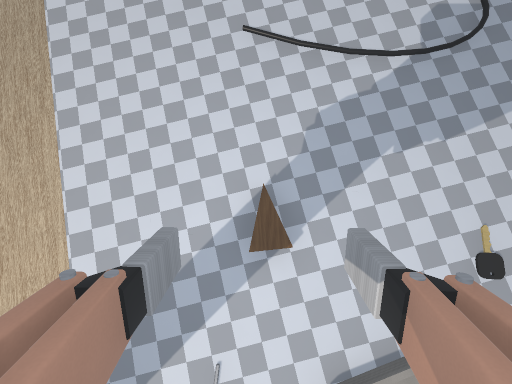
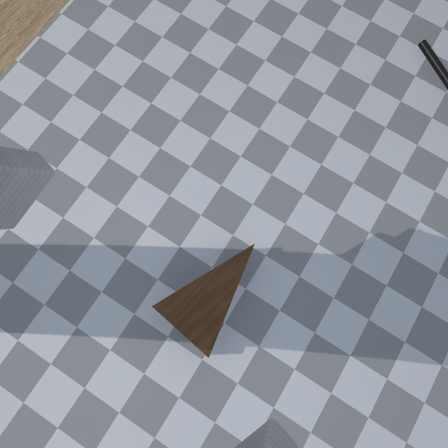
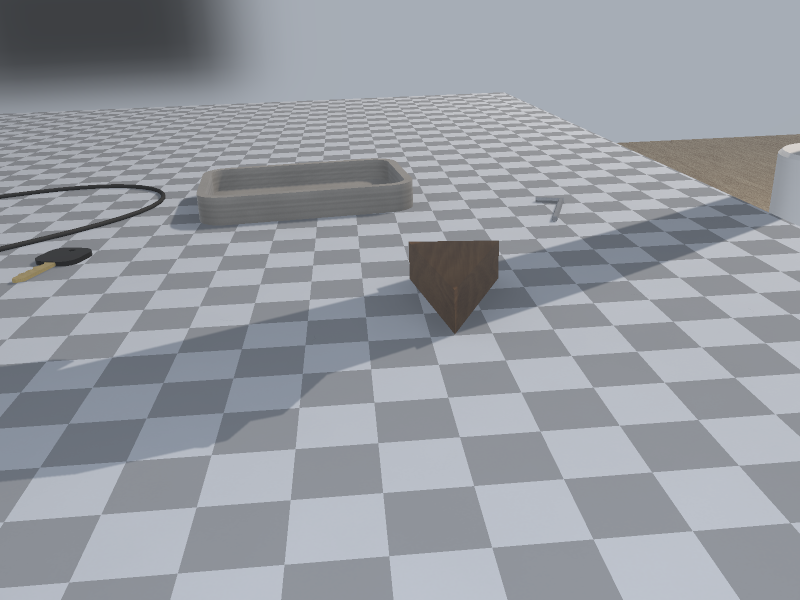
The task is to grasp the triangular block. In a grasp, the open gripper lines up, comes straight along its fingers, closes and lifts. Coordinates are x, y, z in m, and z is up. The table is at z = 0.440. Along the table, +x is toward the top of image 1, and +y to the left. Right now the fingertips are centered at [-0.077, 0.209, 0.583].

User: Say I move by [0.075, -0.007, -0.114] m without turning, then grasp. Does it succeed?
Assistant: No

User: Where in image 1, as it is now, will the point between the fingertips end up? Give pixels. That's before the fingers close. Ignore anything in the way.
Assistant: [268, 170]

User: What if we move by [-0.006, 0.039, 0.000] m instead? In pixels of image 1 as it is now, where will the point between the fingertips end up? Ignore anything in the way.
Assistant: [187, 260]

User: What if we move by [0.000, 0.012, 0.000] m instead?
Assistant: [239, 248]

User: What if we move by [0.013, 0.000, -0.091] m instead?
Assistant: [261, 229]

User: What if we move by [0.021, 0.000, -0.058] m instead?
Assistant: [261, 218]
